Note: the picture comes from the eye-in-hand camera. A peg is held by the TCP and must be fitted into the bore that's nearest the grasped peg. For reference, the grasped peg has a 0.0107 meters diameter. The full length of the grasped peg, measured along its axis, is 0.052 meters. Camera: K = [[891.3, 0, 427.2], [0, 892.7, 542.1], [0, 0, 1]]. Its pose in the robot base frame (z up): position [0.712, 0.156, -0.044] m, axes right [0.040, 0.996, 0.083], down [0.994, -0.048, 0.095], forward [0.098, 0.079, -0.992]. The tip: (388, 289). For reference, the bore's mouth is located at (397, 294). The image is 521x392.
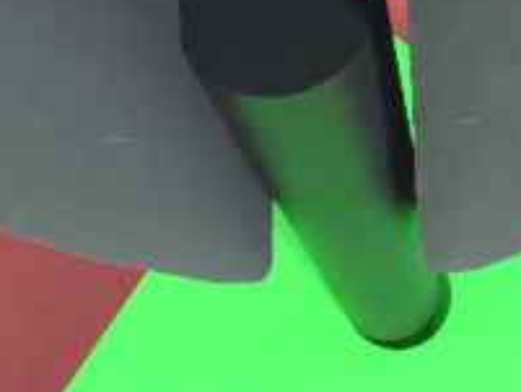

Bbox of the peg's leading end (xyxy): [339, 239, 438, 340]
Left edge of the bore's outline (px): (341, 293)
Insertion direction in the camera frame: [-0.08, -0.09, 0.99]
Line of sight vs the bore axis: 10 deg
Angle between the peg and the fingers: 15 deg
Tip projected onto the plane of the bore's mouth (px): (388, 291)
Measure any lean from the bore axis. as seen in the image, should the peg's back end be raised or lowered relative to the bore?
it should be lowered.
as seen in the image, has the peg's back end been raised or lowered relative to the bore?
it's been raised.
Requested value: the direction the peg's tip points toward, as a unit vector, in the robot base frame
[0.10, 0.14, -0.98]
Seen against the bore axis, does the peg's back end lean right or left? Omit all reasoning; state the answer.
Left
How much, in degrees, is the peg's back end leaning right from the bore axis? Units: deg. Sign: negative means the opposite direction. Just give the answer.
-8
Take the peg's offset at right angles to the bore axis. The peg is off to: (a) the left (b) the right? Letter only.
a
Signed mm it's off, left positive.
1 mm
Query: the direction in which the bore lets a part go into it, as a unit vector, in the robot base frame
[0.00, 0.00, -1.00]
